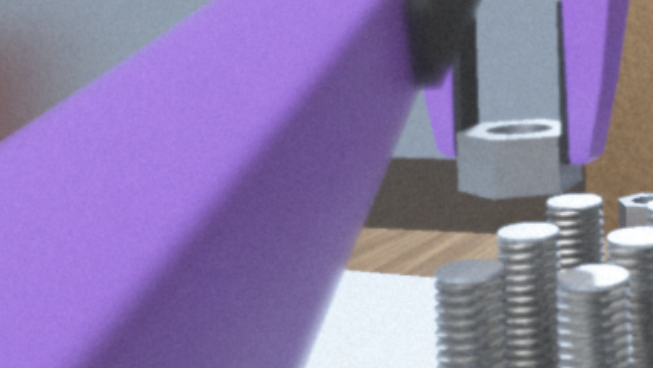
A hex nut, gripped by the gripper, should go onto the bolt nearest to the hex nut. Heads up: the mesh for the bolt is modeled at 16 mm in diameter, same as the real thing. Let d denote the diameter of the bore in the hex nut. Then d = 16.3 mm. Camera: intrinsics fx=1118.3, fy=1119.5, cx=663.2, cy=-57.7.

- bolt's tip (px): (528, 230)
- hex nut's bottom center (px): (521, 185)
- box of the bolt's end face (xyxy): [498, 223, 557, 238]
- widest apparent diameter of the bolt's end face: 60 px
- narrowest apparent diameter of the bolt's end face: 15 px
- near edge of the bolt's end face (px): (528, 238)
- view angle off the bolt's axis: 76°
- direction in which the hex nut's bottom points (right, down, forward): [0.03, 1.00, 0.00]
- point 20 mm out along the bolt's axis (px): (525, 148)

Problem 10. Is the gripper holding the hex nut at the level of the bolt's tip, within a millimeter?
no
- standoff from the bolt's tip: 12 mm
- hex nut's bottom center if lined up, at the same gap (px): (526, 181)
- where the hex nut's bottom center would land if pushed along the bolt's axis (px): (522, 235)

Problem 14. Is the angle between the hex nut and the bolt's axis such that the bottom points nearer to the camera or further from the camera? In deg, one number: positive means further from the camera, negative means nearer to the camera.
0

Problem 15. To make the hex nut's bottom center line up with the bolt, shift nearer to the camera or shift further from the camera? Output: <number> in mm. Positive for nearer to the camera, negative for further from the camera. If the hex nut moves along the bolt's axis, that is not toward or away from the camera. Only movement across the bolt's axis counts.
-5

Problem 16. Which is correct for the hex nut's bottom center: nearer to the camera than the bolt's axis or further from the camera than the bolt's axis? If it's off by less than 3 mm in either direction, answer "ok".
nearer

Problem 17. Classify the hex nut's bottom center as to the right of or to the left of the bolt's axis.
left

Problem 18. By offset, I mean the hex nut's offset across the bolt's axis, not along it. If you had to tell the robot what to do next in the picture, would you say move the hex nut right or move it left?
I'd say move it right.
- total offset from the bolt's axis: 5 mm
